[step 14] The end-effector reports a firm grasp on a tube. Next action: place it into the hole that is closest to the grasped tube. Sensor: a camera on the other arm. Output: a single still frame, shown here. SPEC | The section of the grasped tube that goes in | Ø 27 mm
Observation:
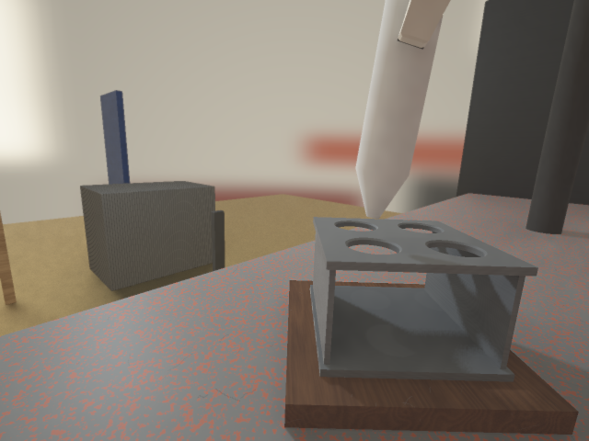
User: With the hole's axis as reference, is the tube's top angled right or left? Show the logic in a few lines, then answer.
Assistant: Tip at [372, 217]
50 mm back along its center line: [391, 121]
If it were straight, that would be at [381, 119]
The difference has a component of 10.0 px right
At about 2.07 px/mm, that's 10.0 / 2.07 = 4.8 mm
Its top leans asin(4.8 / 50) = 6° that way, so its tip points left
=> right
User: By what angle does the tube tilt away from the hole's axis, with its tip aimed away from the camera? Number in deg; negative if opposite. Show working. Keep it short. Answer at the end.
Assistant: If it were straight, the tube would be seen about 79° from end-on
It's seen about 81° from end-on
Its top leans 81 - 79 = 2° away from the camera, so its tip points towards the camera
=> -2
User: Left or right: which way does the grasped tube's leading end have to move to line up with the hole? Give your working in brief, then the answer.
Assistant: Tip at [372, 217], hole at [372, 245]
Gap along the axis ≈ 15.0 mm
Pushed straight in, it lands at [370, 243]
Its miss has a component of 2.5 px left
Scale that way ≈ 1.91 px/mm
Offset = 2.5 / 1.91 = 1.3 mm
=> right
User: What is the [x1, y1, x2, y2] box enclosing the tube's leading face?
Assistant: [366, 215, 379, 218]
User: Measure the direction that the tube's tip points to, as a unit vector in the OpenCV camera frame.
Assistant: [-0.14, 0.97, 0.19]
